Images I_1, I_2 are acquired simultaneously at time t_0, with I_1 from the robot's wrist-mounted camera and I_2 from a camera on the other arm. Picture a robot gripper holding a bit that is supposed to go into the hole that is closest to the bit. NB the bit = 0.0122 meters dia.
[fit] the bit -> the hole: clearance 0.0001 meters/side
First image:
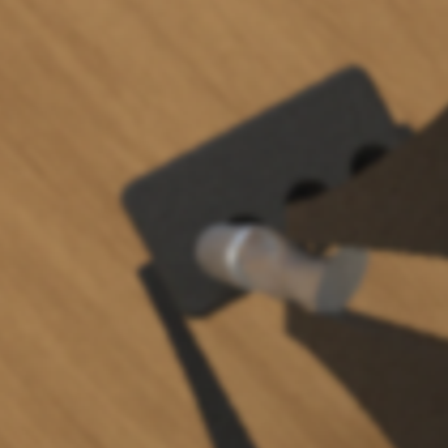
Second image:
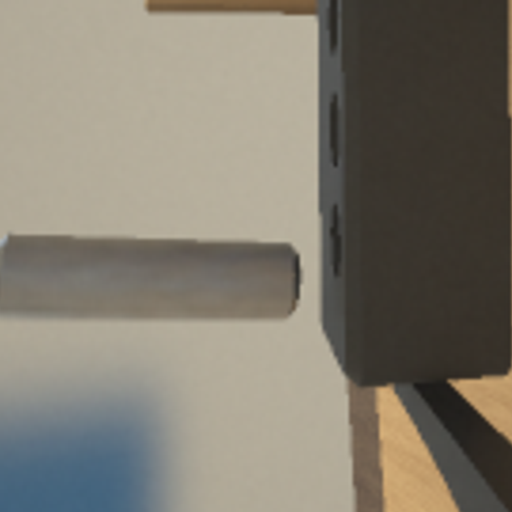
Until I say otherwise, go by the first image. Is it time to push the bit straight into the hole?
Not yet. Swing the bit's back end 8 deg left and 3 deg toward the top of the picture, pivoting on its leading end. Move the bit 5.6 mm right and 2.8 mm toward the top of the picture. Then slide it straight in.
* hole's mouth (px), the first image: (244,240)
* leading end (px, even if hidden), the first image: (221,251)
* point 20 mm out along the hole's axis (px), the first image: (249,236)
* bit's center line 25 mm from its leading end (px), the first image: (241,255)
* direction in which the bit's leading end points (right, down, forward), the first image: [-0.26, -0.01, 0.97]
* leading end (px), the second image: (294,281)
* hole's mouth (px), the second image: (335,240)
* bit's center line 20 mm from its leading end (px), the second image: (165,279)
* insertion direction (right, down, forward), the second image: [0.97, -0.01, 0.22]
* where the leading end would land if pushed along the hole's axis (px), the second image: (335,278)
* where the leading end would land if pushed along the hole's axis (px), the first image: (221,251)
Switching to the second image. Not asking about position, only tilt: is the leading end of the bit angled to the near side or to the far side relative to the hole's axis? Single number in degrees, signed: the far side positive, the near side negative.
8
